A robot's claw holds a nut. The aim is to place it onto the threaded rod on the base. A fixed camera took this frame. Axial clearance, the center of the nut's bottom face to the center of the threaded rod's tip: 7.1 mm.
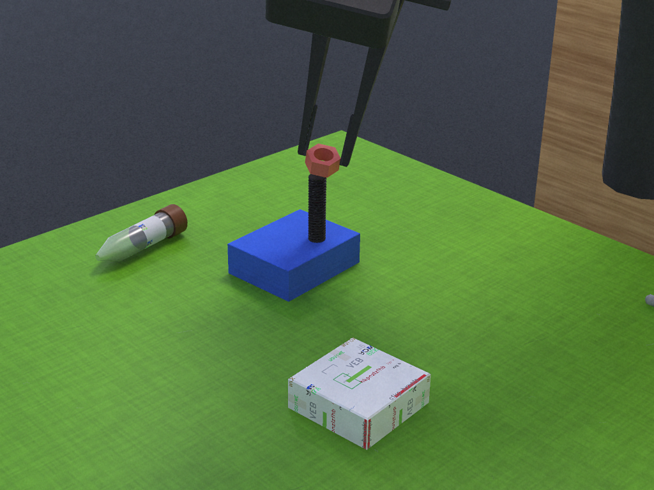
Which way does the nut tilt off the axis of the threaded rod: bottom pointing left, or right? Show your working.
Bottom at (321, 166)
10 mm back along its center line: (323, 154)
If it were straight, that would be at (321, 152)
The difference has a component of 1.8 px right
At about 1.58 px/mm, that's 1.8 / 1.58 = 1.1 mm
Its upper end leans asin(1.1 / 10) = 6° that way, so its bottom points left
Answer: Left
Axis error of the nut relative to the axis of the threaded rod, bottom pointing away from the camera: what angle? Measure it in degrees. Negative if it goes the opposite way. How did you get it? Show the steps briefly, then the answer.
If it were straight, the nut would be seen about 66° from end-on
It's seen about 50° from end-on
Its upper end leans 66 - 50 = 16° toward the camera, so its bottom points away from the camera
Answer: 16
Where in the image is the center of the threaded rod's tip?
(317, 175)
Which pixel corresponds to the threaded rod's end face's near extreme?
(317, 179)
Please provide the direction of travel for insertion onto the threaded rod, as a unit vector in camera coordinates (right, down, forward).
[-0.01, 0.88, 0.47]
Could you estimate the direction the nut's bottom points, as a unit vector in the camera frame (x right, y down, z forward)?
[-0.13, 0.71, 0.69]
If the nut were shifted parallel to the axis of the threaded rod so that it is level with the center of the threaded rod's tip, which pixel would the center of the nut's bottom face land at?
(321, 176)
